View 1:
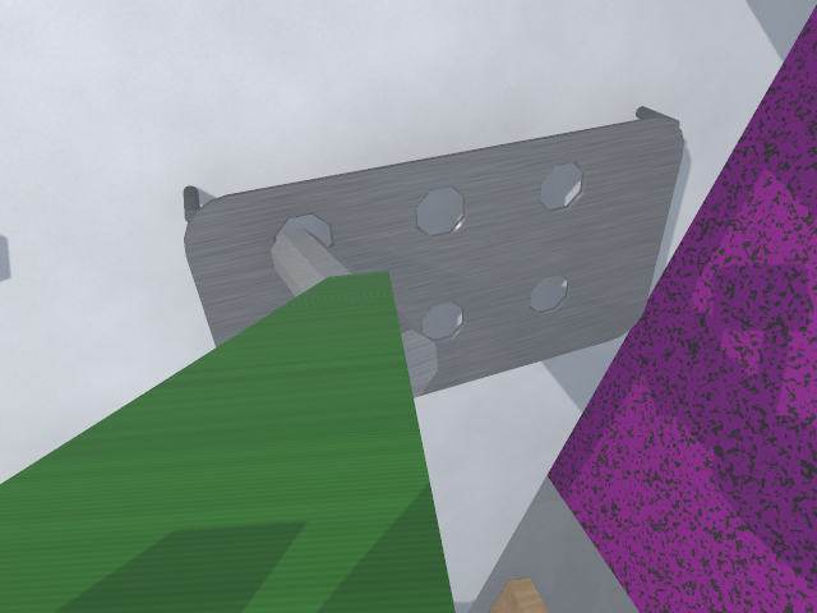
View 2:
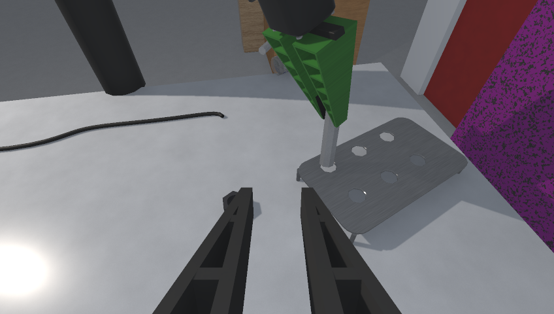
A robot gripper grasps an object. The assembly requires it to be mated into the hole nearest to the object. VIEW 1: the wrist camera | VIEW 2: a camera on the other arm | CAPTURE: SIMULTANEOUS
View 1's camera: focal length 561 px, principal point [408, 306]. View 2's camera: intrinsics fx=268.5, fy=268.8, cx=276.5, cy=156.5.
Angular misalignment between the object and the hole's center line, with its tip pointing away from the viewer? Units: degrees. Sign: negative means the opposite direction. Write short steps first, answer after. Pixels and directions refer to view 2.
If it were straight, the object would be seen about 42° from end-on
It's seen about 54° from end-on
Its back end leans 54 - 42 = 12° away from the viewer, so its tip points toward the viewer
Final answer: -12
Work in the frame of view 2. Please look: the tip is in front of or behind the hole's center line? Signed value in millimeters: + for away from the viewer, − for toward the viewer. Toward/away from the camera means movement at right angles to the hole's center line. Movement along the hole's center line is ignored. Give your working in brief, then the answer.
View 2: tip at [326, 163], hole at [328, 165]
View 1: tip at [297, 253], hole at [305, 241]
Let g be the gap along the axis, d the offset away from view 2's camera, and s the offset to the right in view 2
s ≈ -3.1 mm
In view 2 it looks 2.9 mm out along the axis: 0.67 g + 0.74 d + 0.01 s = 2.9
In view 1 it looks 2.5 mm out along the axis: 0.48 g - 0.47 d + 0.74 s = 2.5
Solving: g = 7.3 mm, d = -2.7 mm
Final answer: -2.7
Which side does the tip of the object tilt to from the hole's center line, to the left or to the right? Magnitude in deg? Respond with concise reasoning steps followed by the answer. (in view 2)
Tip at [326, 163]
50 mm back along its center line: [331, 126]
If it were straight, that would be at [332, 132]
The difference has a component of 2.0 px to the left
At about 0.93 px/mm, that's 2.0 / 0.93 = 2.2 mm
Its back end leans asin(2.2 / 50) = 3° that way, so its tip points to the right
Final answer: right, 3°
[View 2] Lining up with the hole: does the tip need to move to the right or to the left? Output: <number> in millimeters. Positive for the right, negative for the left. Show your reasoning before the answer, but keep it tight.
Tip at [326, 163], hole at [328, 165]
Gap along the axis ≈ 7.3 mm
Pushed straight in, it lands at [325, 166]
Its miss has a component of 2.5 px to the left
Scale that way ≈ 0.82 px/mm
Offset = 2.5 / 0.82 = 3.0 mm
Final answer: 3.0
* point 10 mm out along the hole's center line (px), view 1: [310, 255]
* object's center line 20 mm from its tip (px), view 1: [314, 272]
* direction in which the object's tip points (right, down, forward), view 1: [-0.43, -0.37, 0.83]
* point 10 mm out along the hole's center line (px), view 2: [329, 160]
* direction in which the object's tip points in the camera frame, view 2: [0.00, 0.81, 0.58]
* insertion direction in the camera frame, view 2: [0.01, 0.68, 0.73]
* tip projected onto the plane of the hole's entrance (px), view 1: [293, 243]
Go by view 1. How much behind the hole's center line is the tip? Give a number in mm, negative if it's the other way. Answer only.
-1.1
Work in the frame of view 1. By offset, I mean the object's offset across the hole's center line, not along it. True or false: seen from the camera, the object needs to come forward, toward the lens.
False
